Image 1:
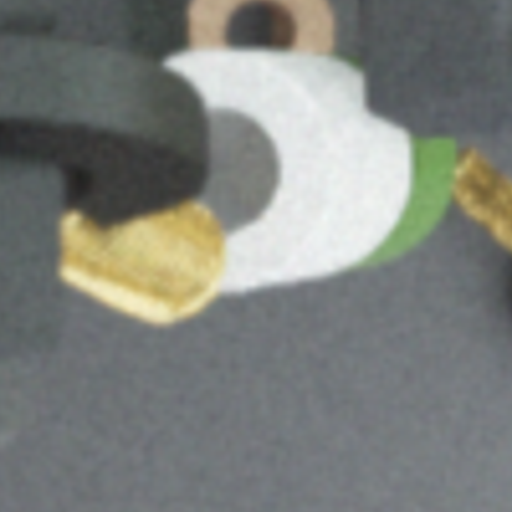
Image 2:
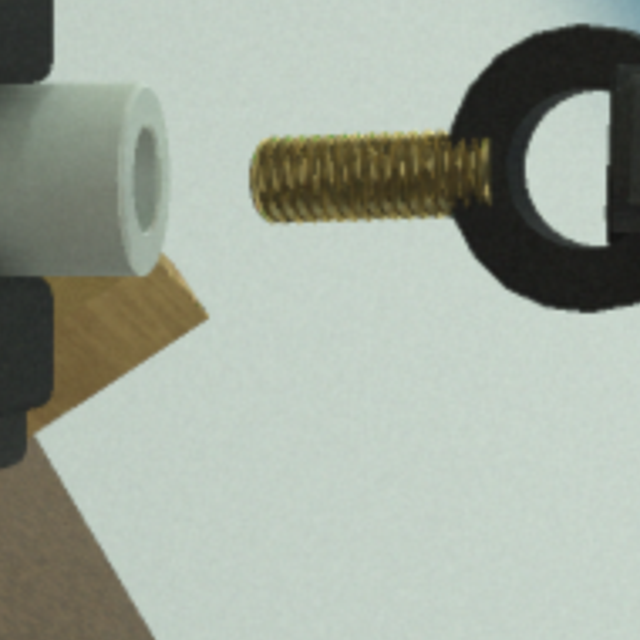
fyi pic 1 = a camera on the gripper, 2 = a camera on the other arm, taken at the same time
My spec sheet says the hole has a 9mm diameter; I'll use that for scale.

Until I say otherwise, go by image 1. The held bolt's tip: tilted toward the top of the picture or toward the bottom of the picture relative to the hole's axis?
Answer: down

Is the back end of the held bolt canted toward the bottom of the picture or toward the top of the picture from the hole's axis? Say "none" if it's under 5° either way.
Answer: up

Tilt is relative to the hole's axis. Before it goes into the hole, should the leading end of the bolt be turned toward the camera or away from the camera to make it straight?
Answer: toward

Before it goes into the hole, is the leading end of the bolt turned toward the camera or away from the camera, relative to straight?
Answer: away
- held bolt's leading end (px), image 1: [169, 261]
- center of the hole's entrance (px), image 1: [213, 171]
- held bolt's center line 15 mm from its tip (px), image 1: [71, 205]
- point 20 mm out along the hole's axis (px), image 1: [84, 180]
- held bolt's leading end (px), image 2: [269, 180]
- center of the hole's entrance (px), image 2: [147, 179]
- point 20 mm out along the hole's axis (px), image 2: [392, 179]
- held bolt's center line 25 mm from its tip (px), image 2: [542, 170]
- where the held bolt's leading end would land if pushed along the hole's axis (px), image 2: [164, 180]
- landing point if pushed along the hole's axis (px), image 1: [221, 254]

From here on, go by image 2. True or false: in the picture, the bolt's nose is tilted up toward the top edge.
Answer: False

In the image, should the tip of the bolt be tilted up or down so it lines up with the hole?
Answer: up
